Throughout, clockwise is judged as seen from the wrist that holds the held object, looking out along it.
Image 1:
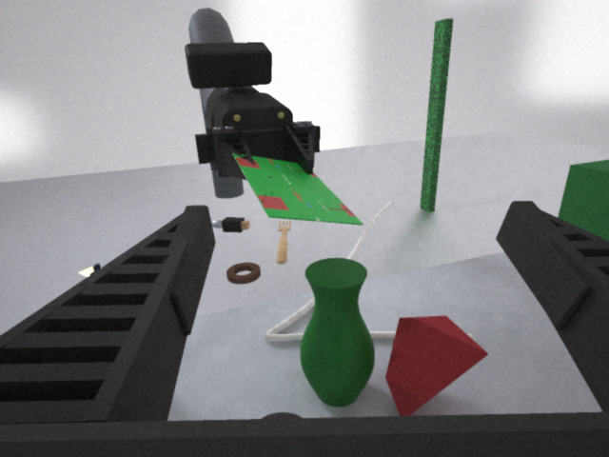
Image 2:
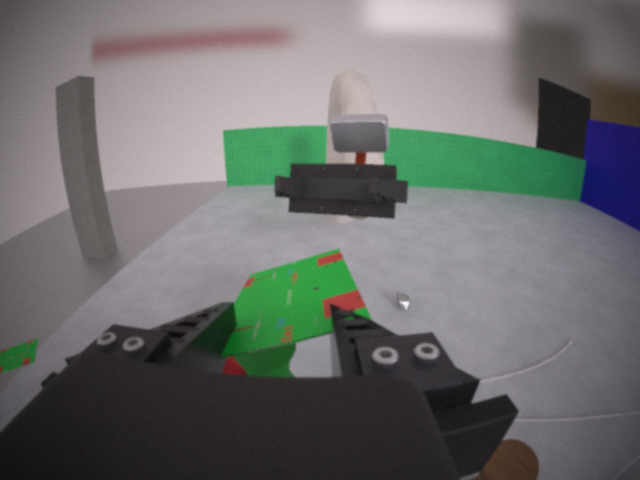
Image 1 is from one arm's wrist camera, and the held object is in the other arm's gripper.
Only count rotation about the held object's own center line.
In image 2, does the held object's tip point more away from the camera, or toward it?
Away

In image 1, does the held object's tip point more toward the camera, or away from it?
Toward

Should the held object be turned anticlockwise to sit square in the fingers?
No

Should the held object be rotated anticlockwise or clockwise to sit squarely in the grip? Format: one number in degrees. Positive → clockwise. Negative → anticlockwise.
16
